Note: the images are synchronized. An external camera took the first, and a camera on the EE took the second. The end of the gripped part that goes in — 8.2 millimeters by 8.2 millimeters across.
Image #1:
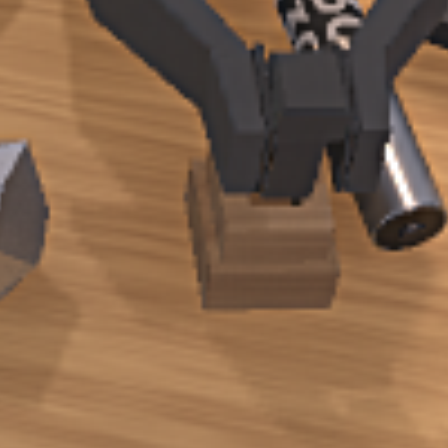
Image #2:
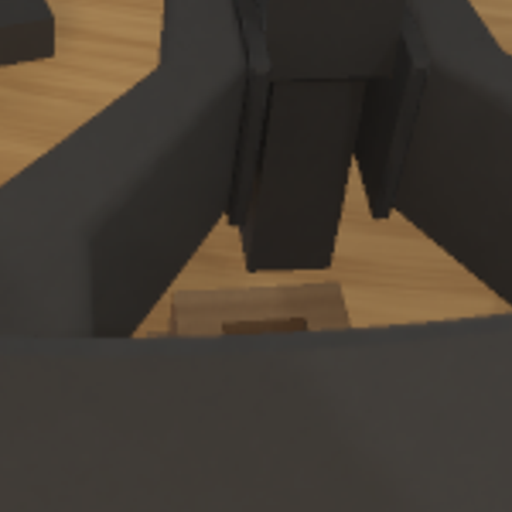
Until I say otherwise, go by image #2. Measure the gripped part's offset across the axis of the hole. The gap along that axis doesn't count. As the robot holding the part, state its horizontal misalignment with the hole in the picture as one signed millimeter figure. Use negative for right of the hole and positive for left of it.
+1.3 mm

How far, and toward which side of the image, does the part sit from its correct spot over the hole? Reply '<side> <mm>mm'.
left 1.3mm

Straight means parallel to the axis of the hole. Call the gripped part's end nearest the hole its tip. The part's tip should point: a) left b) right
a

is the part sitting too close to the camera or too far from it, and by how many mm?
too far from the camera, 5.5 mm

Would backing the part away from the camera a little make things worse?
Yes

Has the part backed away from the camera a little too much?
Yes

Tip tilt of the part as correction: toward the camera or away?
As correction, the tip should be tilted 5° away from the camera.

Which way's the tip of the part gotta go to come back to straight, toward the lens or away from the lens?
Away

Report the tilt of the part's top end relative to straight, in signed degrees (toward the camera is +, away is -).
-5°
